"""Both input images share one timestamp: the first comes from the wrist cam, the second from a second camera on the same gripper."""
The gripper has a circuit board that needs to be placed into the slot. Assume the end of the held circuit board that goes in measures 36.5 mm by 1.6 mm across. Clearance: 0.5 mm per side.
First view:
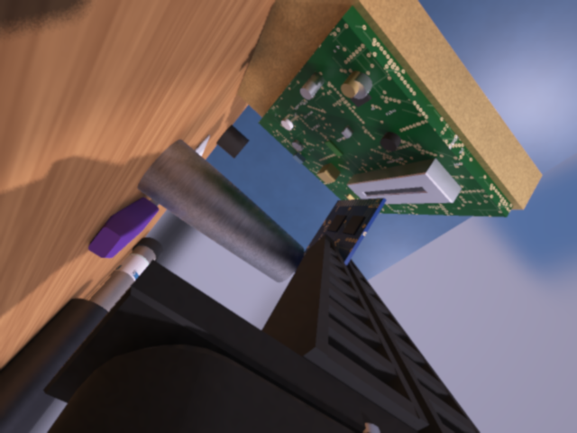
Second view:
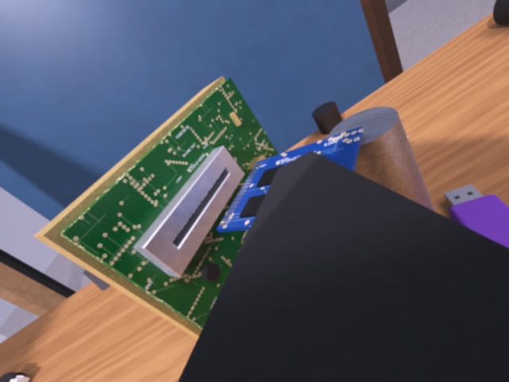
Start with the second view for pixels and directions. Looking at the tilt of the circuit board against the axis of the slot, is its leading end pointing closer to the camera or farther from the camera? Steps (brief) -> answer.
If it were straight, the circuit board would be seen about 46° from end-on
It's seen about 45° from end-on
Its rear end leans 46 - 45 = 1° closer to the camera, so its leading end points farther from the camera
Final answer: Farther
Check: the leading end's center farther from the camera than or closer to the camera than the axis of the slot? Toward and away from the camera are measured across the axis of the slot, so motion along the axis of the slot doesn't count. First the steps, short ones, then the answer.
The second view: leading end at (240, 192), slot at (205, 203)
The first view: leading end at (359, 199), slot at (389, 192)
Let g be the gap along the axis, d the offset away from the second view's camera, and s the offset downward in the second view
s ≈ -1.5 mm
In the second view it looks 13.6 mm out along the axis: 0.61 g + 0.79 d + 0.01 s = 13.6
In the first view it looks 9.8 mm out along the axis: 0.9 g + 0.15 d - 0.42 s = 9.8
Solving: g = 8.4 mm, d = 10.8 mm
Final answer: Farther
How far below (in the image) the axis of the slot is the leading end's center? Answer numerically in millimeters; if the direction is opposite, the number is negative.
-1.5
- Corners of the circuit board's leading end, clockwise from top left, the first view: (337, 200), (384, 197), (386, 199), (340, 201)
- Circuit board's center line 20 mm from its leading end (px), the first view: (336, 235)
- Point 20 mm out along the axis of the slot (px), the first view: (365, 228)
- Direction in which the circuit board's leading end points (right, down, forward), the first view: [0.55, -0.81, 0.18]
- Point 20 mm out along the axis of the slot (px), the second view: (243, 196)
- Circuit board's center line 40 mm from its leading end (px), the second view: (340, 169)
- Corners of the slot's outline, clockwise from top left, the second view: (226, 168), (229, 172), (178, 247), (173, 242)
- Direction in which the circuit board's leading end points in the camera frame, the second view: [-0.72, 0.16, 0.67]
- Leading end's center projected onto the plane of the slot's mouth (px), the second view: (225, 195)
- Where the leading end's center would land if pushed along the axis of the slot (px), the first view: (368, 185)
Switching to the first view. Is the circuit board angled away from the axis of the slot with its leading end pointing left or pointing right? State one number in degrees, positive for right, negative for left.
-2
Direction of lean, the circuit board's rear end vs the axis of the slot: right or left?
Right
